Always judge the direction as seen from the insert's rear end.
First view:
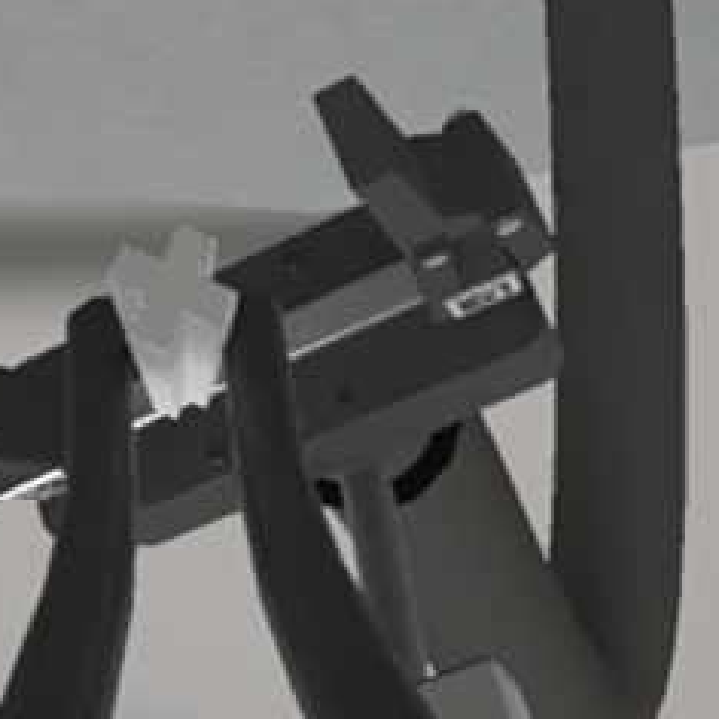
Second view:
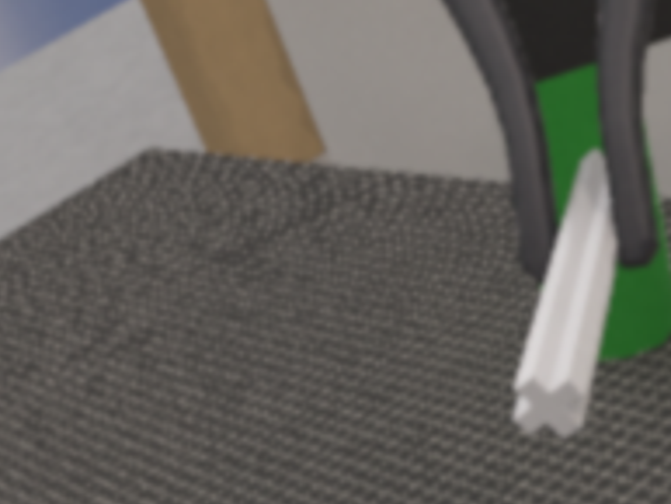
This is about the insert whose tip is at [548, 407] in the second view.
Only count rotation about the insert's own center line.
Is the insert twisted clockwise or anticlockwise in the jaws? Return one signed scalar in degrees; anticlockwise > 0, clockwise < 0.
-28.6
